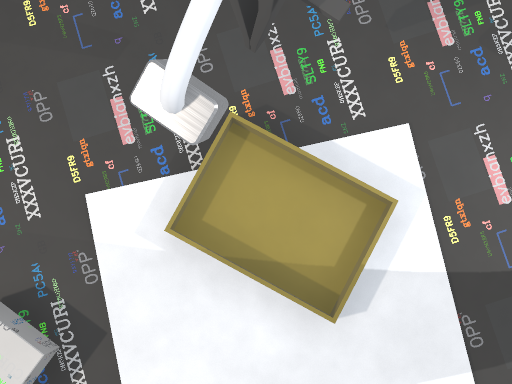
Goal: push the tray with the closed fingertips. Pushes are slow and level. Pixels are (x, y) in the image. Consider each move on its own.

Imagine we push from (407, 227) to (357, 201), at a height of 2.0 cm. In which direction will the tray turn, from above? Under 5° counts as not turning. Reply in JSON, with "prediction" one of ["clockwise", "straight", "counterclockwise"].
{"prediction": "counterclockwise"}

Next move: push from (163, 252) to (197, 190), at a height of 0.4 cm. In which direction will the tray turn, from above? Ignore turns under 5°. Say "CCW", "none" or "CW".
CW

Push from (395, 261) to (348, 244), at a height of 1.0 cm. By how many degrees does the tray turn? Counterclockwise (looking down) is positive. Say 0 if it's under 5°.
0

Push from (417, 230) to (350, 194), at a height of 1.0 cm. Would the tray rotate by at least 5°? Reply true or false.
true

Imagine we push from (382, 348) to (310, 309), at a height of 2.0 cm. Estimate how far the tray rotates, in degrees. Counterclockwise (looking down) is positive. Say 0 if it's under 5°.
-9

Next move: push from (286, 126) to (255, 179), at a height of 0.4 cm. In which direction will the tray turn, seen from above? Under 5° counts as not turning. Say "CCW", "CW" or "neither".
CCW
